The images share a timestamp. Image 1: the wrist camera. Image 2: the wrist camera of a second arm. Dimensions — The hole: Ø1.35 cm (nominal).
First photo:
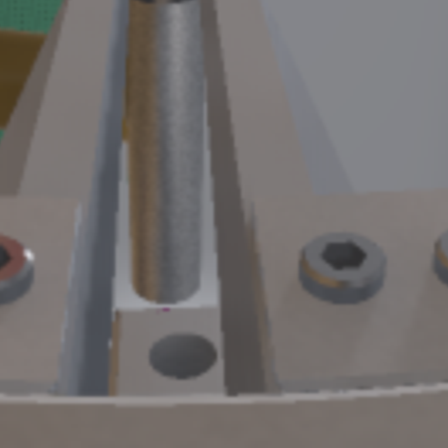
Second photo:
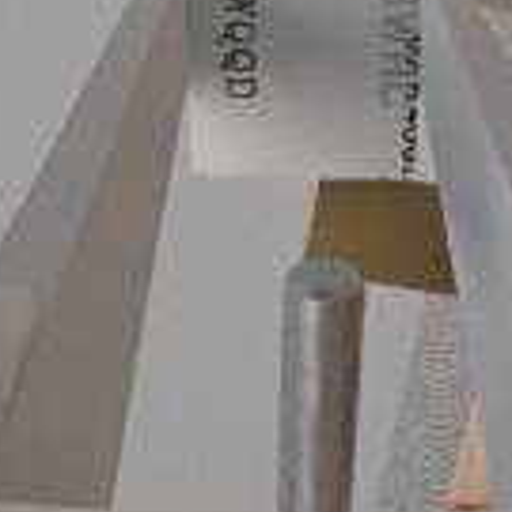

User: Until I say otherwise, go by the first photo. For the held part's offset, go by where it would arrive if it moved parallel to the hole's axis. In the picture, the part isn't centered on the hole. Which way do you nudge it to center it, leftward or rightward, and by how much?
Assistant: Rightward, 3 mm
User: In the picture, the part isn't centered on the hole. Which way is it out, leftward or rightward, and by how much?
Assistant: Leftward, 3 mm
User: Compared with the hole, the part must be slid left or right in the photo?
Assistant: Right
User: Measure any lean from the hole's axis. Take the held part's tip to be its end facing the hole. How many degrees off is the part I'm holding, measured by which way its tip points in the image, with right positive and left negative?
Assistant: -1.6°
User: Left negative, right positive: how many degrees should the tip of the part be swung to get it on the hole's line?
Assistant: 1.6°
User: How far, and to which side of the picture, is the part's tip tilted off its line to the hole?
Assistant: 1.6° to the left
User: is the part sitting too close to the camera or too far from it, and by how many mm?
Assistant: too close to the camera, 2 mm
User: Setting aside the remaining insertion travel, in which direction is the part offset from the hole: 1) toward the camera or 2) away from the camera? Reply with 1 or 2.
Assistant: 1
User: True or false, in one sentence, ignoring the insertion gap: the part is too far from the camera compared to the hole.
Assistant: False, it is not too far from the camera.
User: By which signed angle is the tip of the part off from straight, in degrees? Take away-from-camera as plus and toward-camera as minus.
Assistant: +2.1°
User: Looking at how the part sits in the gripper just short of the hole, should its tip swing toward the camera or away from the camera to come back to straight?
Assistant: Its tip should swing 2.1° toward the camera.
